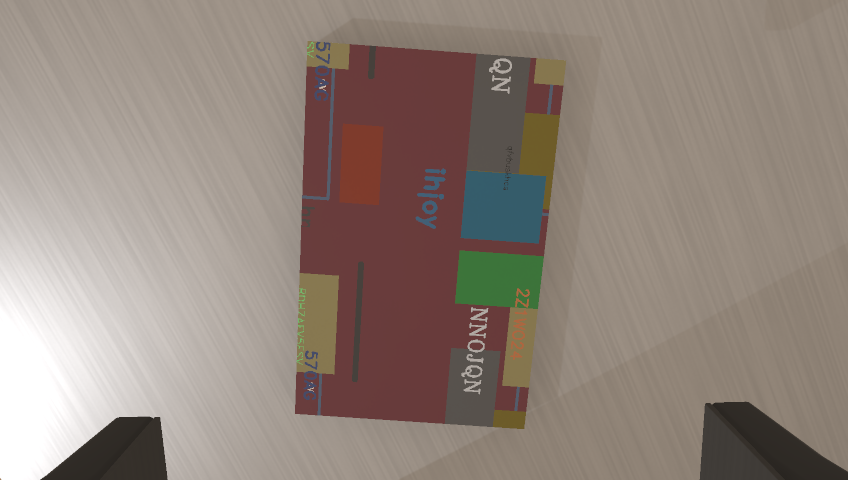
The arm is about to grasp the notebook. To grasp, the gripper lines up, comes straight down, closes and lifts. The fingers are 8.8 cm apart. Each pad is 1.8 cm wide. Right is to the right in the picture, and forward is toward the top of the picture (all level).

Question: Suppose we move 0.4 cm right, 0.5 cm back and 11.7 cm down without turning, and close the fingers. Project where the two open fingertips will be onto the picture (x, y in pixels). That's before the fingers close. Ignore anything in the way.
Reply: (312, 294) and (565, 288)

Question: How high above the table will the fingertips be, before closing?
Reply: 0.5 cm

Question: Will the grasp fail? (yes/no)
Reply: yes

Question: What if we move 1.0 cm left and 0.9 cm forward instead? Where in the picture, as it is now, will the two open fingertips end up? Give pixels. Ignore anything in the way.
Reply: (97, 415) and (641, 401)
